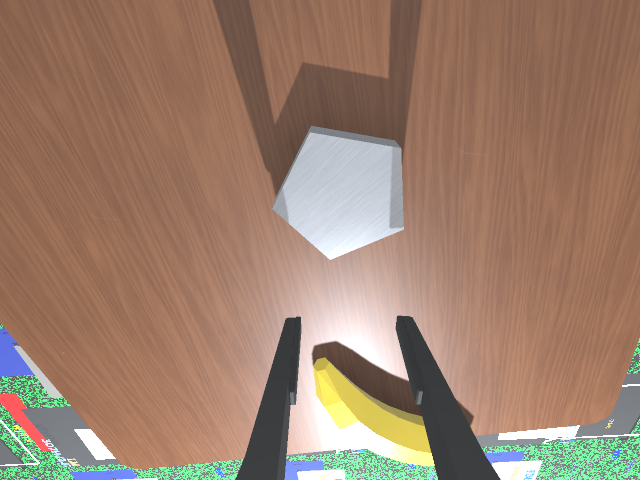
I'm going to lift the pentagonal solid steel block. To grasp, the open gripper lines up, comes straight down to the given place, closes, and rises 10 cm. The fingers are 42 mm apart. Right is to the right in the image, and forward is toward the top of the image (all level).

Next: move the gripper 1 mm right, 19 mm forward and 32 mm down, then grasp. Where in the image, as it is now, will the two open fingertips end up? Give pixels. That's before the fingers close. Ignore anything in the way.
(305, 250) and (389, 249)

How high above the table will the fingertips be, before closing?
5 mm

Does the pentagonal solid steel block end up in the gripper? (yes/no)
no

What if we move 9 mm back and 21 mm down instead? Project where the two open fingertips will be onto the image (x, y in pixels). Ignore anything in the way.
(303, 307) and (386, 306)

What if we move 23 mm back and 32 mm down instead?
(305, 314) and (380, 313)
